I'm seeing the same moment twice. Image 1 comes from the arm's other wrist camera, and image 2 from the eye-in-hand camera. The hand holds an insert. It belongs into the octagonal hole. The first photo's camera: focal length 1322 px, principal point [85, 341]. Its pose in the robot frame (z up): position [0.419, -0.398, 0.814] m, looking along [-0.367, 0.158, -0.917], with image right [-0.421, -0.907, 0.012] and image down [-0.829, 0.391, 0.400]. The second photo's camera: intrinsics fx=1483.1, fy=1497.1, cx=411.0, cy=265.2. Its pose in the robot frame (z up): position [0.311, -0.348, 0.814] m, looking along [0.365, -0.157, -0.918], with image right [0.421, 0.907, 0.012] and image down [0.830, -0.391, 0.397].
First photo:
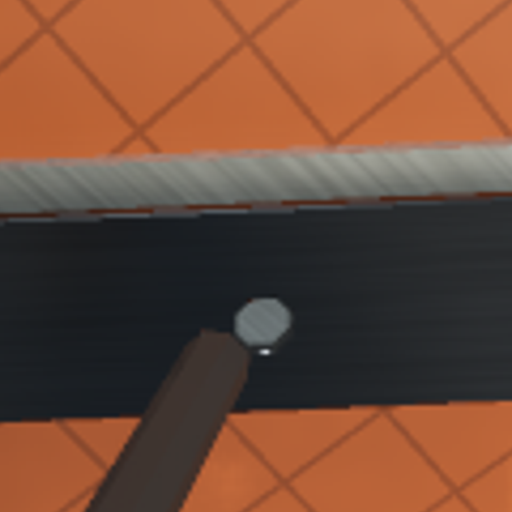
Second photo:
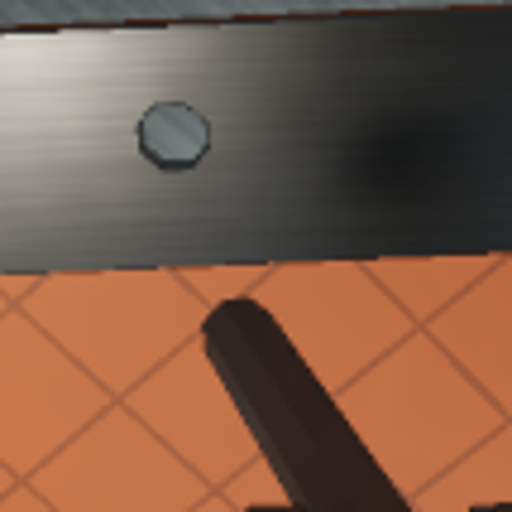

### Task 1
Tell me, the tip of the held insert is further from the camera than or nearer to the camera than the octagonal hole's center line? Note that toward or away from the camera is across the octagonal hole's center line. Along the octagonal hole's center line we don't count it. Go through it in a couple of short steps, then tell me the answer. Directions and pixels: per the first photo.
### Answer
The first photo: tip at [217, 360], octagonal hole at [264, 326]
The second photo: tip at [237, 331], octagonal hole at [173, 136]
Let g be the gap along the axis, d the offset away from the first photo's camera, and s the offset to the right in the first photo
s ≈ -6.3 mm
In the first photo it looks 1.8 mm out along the axis: 0.41 g + 0.91 d + 0.04 s = 1.8
In the second photo it looks 14.4 mm out along the axis: 0.35 g - 0.68 d + 0.64 s = 14.4
Solving: g = 30.4 mm, d = -11.4 mm
Final answer: Nearer

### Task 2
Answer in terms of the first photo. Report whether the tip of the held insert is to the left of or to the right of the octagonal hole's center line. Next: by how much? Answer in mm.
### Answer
Left, 6.3 mm

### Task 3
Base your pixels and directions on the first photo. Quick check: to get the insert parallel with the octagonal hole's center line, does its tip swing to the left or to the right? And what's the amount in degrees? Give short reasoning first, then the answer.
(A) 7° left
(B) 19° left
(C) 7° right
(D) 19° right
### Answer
Tip at [217, 360]
20 mm back along its center line: [165, 453]
If it were straight, that would be at [239, 451]
The difference has a component of 72.2 px to the left
At about 10.94 px/mm, that's 72.2 / 10.94 = 6.6 mm
Its rear end leans asin(6.6 / 20) = 19° that way, so its tip points to the right
Final answer: B

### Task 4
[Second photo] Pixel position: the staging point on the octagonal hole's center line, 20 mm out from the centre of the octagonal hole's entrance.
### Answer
[145, 202]

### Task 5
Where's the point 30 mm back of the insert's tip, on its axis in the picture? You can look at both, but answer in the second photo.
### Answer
[332, 479]

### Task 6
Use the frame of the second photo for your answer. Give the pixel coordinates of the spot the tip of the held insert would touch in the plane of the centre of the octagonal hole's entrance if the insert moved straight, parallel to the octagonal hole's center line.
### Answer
[262, 212]

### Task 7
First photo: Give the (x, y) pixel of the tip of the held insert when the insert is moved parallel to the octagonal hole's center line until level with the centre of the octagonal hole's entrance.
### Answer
[192, 260]

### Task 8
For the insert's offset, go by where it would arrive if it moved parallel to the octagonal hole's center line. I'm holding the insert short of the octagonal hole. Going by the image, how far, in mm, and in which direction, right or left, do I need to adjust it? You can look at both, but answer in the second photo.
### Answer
12.0 mm, left

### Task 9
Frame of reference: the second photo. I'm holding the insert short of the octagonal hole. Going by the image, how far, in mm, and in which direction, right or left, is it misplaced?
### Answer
12.0 mm, right

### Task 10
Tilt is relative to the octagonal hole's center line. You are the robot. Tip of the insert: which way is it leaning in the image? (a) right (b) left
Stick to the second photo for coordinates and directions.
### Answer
b

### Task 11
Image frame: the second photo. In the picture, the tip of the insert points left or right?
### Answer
left
